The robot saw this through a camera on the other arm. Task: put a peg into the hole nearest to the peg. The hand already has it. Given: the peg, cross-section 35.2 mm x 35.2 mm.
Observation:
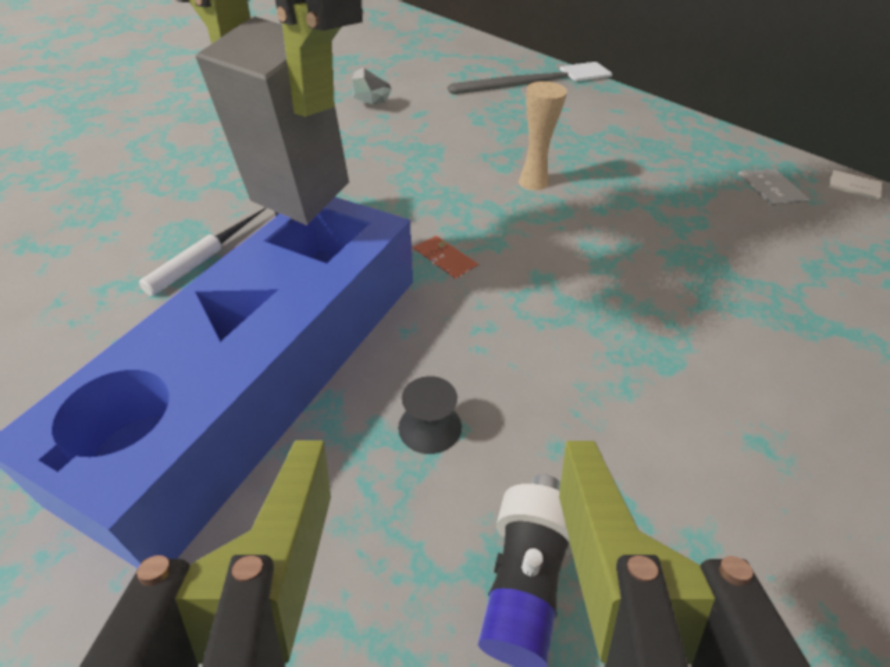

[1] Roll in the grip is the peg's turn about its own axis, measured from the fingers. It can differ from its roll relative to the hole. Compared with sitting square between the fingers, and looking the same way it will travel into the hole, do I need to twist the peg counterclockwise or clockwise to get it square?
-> clockwise

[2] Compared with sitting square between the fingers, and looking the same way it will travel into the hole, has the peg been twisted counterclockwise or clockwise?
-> counterclockwise

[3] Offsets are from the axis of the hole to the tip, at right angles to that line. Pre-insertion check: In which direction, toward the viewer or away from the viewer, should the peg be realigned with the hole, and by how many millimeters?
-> Toward the viewer, 13.5 mm

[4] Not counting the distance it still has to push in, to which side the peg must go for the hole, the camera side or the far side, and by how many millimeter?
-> To the camera side, 13.5 mm.

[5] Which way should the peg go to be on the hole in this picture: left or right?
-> right

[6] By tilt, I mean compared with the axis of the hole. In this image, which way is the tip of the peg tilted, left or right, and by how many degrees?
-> Right, 3 degrees

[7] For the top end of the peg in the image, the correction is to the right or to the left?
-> right

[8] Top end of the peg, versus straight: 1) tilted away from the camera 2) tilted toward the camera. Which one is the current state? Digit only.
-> 2

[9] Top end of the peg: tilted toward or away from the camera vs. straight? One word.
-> toward

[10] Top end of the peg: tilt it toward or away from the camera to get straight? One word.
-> away
